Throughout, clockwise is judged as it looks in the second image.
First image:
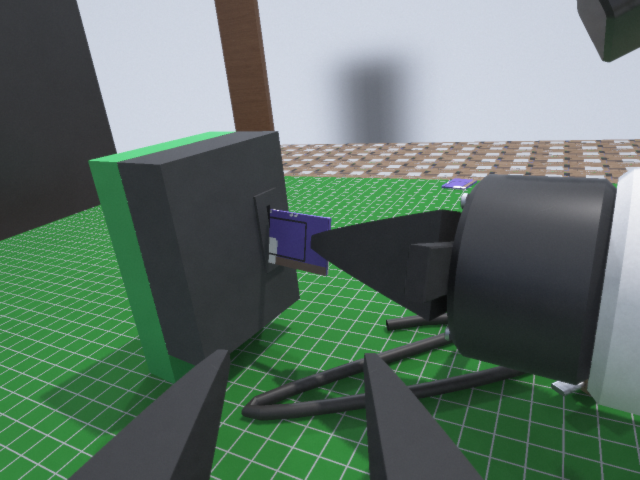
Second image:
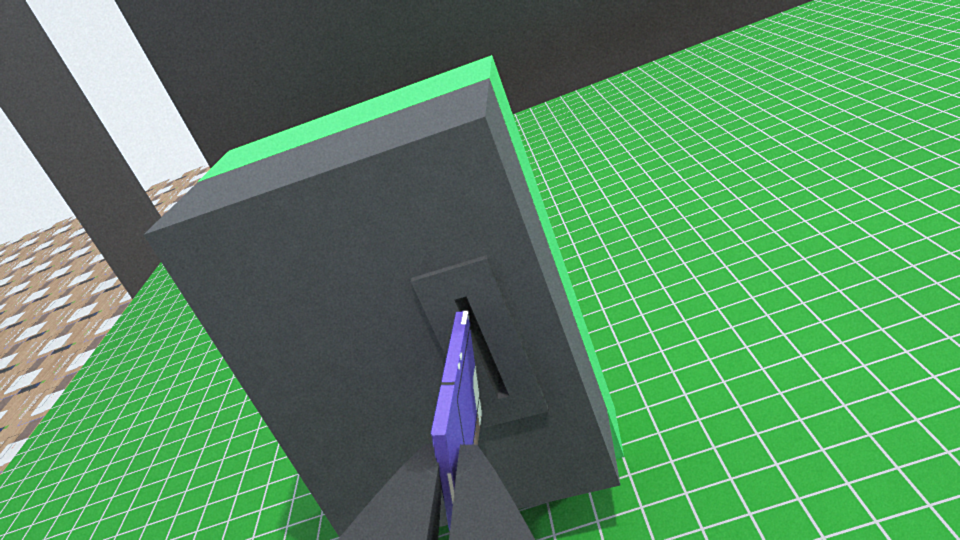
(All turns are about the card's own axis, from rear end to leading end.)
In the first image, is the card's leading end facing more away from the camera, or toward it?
away
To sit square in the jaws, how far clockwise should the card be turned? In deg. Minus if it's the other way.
6
